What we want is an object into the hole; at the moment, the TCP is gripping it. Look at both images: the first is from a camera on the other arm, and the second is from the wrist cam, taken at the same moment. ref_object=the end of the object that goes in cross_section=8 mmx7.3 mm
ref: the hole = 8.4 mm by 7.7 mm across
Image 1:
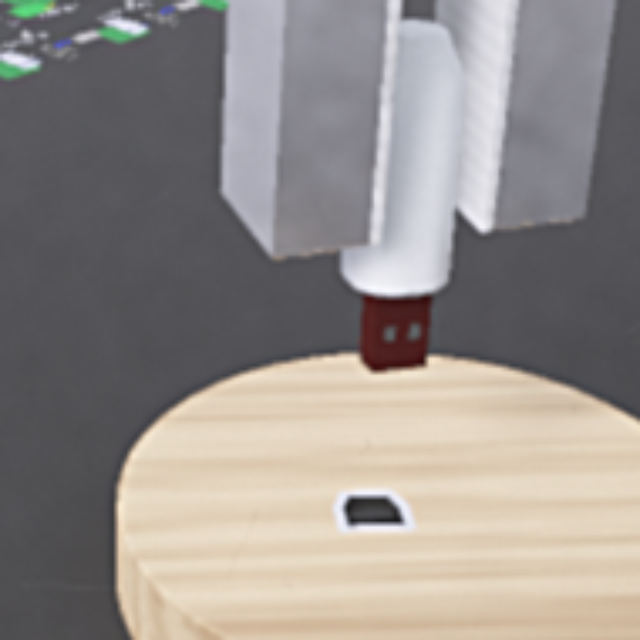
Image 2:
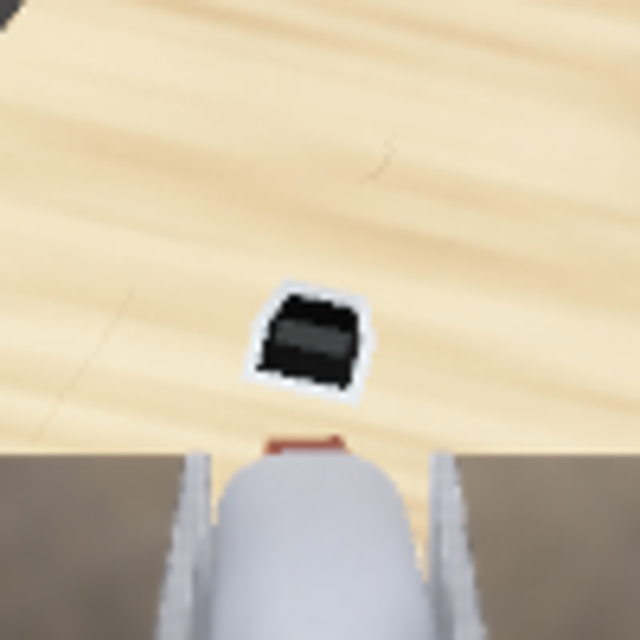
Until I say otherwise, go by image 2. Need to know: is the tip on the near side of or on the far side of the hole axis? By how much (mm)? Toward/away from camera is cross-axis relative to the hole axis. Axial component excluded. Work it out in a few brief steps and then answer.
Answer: Image 2: tip at [304, 482], hole at [312, 340]
Image 1: tip at [388, 361], hole at [372, 510]
Let g be the gap along the axis, d the offset away from image 2's camera, and s the offset to the right in image 2
s ≈ -0.7 mm
In image 2 it looks 10.8 mm out along the axis: 0.33 g + 0.95 d + 0.01 s = 10.8
In image 1 it looks 20.0 mm out along the axis: 0.83 g - 0.5 d + 0.24 s = 20.0
Solving: g = 25.8 mm, d = 2.4 mm
Answer: 2.4 mm to the far side
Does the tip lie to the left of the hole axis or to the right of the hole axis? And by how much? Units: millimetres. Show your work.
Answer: Tip at [304, 482], hole at [312, 340]
Gap along the axis ≈ 25.7 mm
Pushed straight in, it lands at [304, 367]
Its miss has a component of 8.0 px left
Scale that way ≈ 11.3 px/mm
Offset = 8.0 / 11.3 = 0.7 mm
Answer: 0.7 mm left
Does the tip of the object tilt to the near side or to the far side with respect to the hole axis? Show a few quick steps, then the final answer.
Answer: If it were straight, the object would be seen about 23° from end-on
It's seen about 18° from end-on
Its rear end leans 23 - 18 = 5° to the near side, so its tip points to the far side
Answer: Far side
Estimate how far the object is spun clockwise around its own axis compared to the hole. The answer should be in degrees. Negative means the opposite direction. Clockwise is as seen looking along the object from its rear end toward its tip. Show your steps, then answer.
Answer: Across its tip, its midline runs from [252, 483] to [357, 481]
Matched to the hole, that would run from [253, 471] to [355, 493]
So it's rolled about 13° counterclockwise
Answer: -13
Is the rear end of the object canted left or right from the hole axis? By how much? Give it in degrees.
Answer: 2° right
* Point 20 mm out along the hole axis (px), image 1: [382, 388]
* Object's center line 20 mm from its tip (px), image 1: [398, 221]
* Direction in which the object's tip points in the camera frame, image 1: [-0.04, 0.92, 0.39]
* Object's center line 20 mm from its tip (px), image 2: [314, 576]
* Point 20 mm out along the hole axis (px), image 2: [313, 423]
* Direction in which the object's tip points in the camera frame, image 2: [-0.04, -0.23, 0.97]
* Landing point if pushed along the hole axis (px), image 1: [374, 521]
